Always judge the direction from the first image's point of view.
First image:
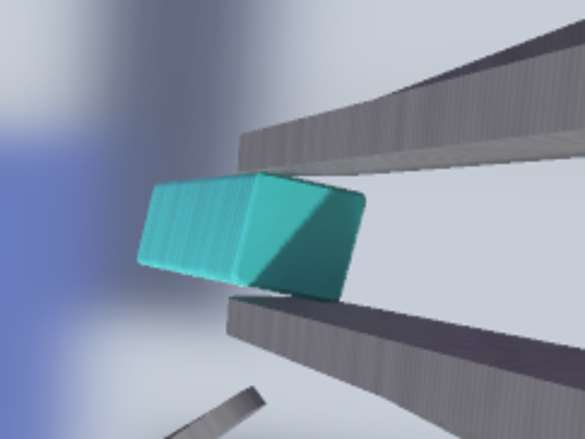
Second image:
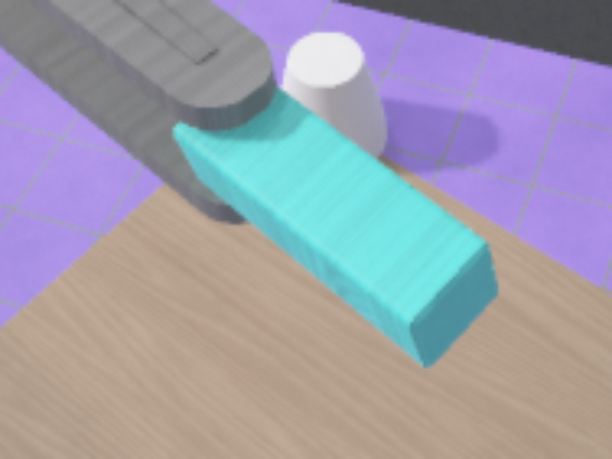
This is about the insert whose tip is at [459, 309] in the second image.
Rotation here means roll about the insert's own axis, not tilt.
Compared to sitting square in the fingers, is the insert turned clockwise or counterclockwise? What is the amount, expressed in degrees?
Clockwise, 10°
